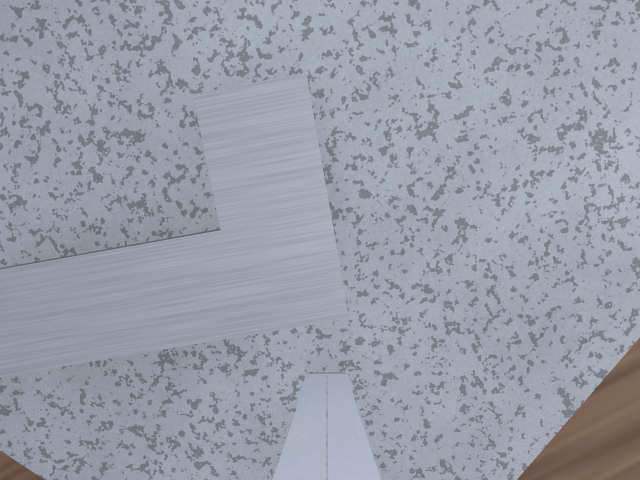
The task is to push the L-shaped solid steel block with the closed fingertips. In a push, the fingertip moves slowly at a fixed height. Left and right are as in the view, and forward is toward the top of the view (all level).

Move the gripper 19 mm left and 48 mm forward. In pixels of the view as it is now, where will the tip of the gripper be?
(248, 186)

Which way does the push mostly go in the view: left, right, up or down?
up

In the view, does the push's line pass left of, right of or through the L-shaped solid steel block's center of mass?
Right of it

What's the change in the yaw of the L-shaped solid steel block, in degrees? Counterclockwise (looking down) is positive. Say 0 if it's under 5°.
37

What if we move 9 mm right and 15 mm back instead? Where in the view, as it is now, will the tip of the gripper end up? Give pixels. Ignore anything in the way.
(362, 440)
